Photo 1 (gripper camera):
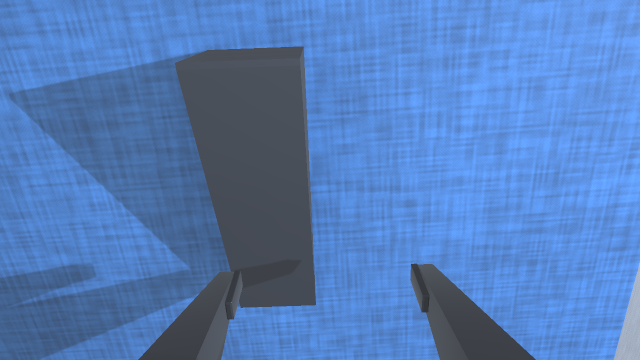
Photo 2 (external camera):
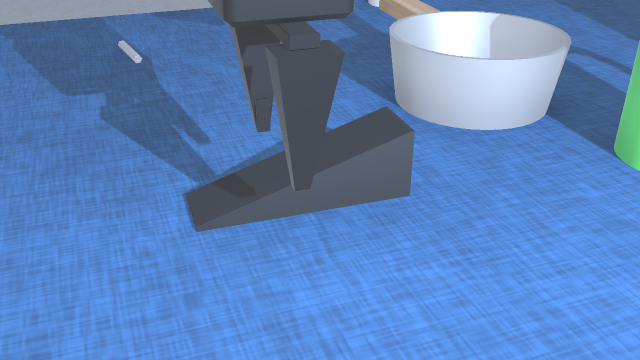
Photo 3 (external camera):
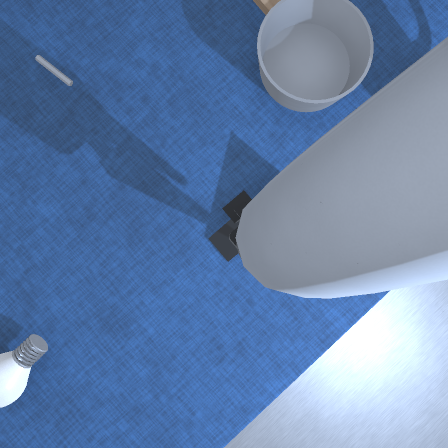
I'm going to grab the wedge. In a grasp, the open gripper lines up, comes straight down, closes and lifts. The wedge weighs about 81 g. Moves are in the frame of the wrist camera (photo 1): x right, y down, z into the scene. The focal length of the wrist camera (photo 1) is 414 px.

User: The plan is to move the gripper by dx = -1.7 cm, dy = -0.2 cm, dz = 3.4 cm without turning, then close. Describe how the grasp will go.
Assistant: It's held firmly, and lifts cleanly.

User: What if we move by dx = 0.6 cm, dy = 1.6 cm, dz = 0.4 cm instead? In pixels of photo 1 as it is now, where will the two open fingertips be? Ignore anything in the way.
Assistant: [260, 319] and [423, 313]

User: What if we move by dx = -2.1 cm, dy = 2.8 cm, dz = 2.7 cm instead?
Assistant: [205, 328] and [347, 322]

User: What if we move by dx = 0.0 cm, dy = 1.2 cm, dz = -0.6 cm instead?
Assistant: [238, 317] and [414, 311]
